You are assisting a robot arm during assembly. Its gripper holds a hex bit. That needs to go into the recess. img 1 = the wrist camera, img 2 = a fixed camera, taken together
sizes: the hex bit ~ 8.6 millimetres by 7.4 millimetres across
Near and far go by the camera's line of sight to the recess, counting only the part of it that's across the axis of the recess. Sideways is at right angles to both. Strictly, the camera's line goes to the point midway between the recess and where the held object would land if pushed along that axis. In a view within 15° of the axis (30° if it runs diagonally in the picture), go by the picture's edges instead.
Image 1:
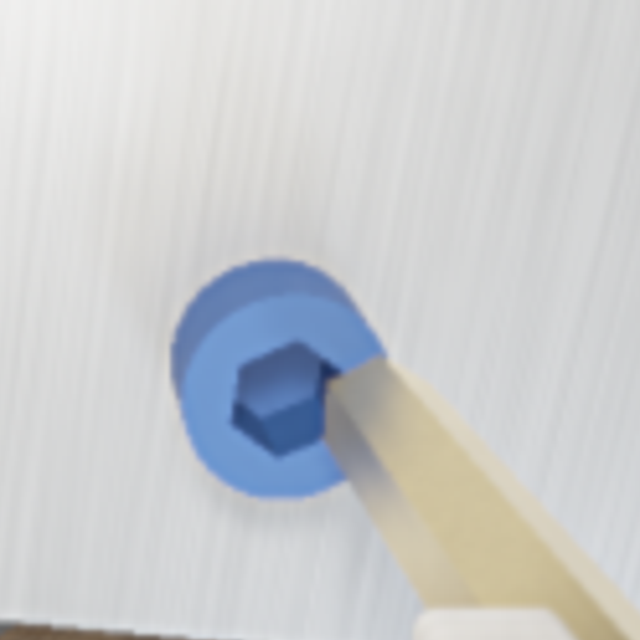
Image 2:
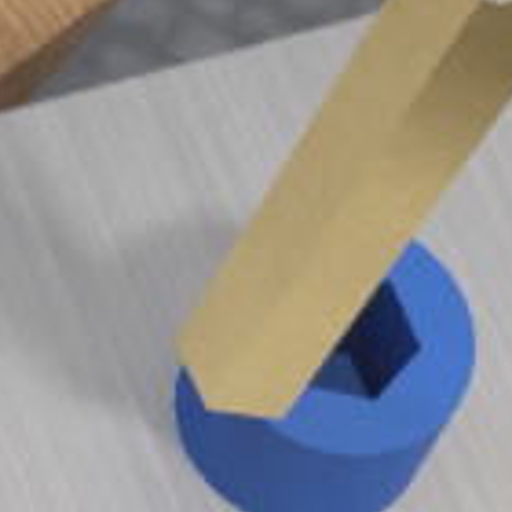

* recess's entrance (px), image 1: (288, 400)
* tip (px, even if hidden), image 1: (375, 410)
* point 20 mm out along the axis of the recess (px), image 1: (330, 491)
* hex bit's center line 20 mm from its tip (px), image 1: (430, 483)
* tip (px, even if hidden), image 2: (245, 357)
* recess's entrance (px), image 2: (344, 331)
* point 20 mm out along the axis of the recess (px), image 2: (431, 169)
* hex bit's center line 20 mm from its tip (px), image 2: (338, 217)
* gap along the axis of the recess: 0 mm
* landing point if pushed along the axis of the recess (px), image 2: (243, 360)
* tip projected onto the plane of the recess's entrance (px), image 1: (374, 409)

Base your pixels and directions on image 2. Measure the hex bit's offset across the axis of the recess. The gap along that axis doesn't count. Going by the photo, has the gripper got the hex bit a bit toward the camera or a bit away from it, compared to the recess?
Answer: A bit toward the camera, 5 mm.

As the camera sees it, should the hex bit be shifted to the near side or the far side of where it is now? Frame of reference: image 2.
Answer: the far side

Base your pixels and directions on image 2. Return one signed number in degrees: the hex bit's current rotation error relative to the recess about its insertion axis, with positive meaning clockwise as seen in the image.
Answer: -6

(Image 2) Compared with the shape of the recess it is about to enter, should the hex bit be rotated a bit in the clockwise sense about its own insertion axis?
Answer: Yes

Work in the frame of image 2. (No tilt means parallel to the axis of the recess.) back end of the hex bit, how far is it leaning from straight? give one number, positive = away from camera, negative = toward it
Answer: -2°

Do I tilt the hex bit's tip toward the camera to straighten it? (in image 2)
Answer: Yes.

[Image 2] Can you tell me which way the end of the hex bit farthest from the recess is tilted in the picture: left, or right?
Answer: Right
